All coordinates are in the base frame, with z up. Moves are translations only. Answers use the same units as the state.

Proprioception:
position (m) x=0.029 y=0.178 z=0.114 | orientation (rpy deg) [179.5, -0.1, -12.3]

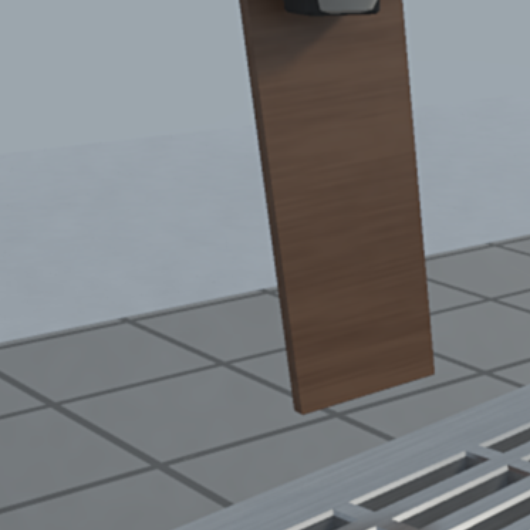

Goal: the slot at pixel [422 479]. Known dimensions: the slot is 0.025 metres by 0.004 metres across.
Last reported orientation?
[179.5, -0.1, -12.3]

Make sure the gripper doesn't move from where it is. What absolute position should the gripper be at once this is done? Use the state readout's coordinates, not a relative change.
x=0.029 y=0.178 z=0.114
